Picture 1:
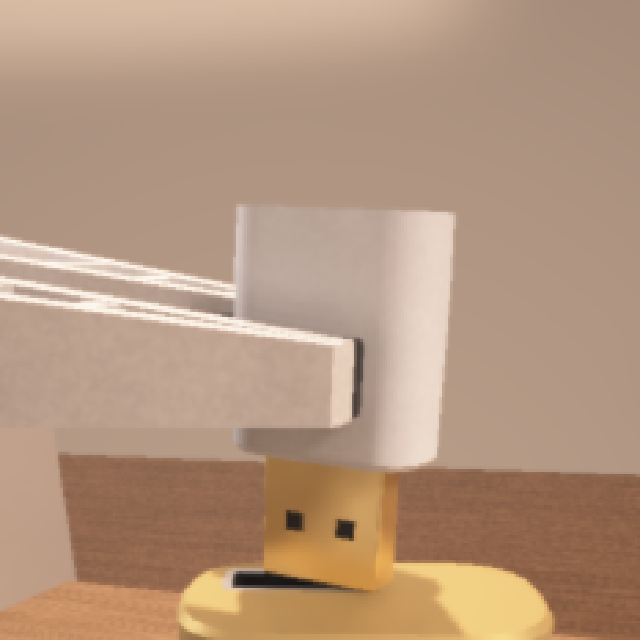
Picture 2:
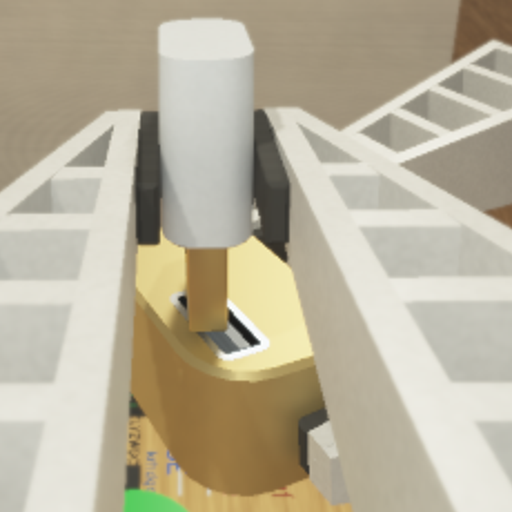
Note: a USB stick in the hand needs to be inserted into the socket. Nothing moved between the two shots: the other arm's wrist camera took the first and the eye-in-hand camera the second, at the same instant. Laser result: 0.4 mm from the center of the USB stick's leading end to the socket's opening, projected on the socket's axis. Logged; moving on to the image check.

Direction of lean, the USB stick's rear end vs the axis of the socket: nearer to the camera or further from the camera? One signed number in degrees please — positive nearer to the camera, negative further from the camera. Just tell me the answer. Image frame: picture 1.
0

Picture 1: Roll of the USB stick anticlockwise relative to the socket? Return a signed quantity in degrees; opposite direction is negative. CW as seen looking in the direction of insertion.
-25

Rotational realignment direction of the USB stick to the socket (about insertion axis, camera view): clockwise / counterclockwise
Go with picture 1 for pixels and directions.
counterclockwise

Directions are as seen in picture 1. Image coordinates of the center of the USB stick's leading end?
(327, 576)

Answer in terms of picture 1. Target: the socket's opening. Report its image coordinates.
(296, 580)

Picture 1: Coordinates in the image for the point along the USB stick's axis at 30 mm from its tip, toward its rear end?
(342, 246)

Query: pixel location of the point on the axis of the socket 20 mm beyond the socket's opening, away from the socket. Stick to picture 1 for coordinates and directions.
(296, 369)

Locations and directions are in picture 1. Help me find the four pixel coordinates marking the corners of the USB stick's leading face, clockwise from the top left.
(261, 572), (283, 560), (393, 581), (375, 594)

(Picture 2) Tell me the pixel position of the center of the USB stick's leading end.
(205, 304)

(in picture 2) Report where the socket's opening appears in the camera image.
(217, 320)

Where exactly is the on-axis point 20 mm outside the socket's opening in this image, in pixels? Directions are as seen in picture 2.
(220, 163)

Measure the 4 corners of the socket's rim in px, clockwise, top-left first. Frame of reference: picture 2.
(175, 297), (210, 288), (263, 344), (225, 356)

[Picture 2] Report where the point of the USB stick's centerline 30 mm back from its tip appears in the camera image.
(203, 63)

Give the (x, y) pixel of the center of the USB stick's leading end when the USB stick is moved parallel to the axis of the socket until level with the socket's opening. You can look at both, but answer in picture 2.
(205, 306)

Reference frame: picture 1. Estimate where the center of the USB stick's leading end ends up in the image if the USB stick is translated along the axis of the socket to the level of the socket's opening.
(327, 580)
